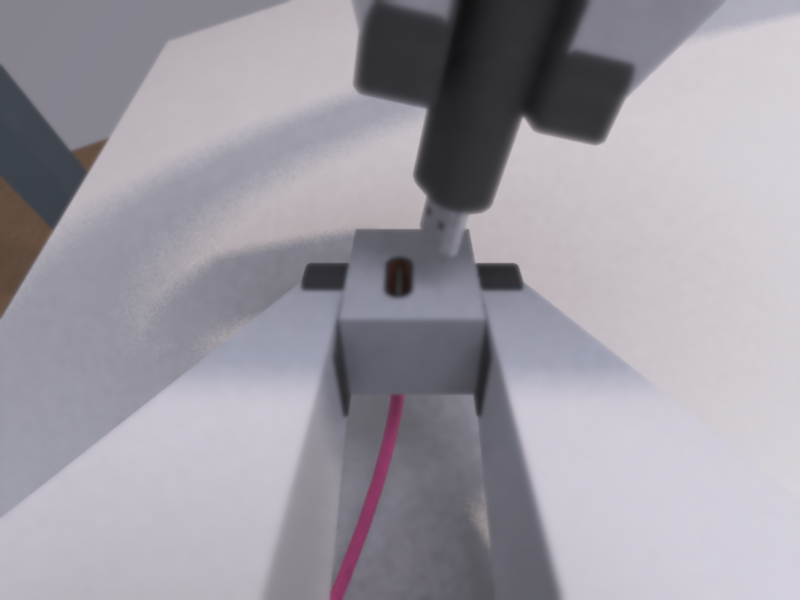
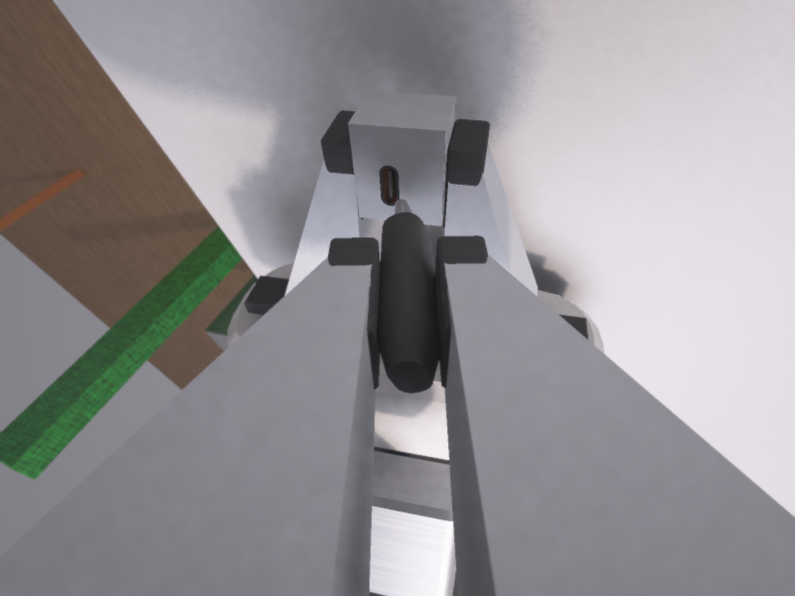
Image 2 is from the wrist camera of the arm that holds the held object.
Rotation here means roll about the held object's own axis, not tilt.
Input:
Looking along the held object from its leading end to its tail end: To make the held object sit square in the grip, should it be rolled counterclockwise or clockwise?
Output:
Counterclockwise
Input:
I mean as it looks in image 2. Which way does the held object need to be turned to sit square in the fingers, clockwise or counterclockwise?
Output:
Clockwise
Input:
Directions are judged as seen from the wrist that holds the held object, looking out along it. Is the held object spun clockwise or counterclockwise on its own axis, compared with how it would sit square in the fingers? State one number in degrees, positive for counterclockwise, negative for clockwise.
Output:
23
